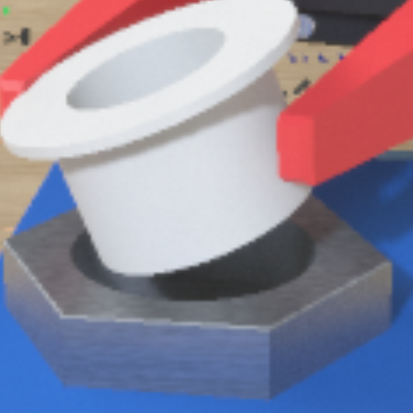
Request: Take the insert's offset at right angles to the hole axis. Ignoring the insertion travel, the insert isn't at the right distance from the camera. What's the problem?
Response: It's too close to the camera.
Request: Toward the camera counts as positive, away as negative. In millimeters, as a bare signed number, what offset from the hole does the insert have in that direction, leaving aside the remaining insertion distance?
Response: 3.3
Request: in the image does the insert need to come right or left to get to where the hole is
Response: left
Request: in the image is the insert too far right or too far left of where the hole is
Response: too far right
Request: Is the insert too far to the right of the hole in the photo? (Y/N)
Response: Y
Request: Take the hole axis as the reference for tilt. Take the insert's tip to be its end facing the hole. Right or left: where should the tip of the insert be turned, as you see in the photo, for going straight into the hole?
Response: left
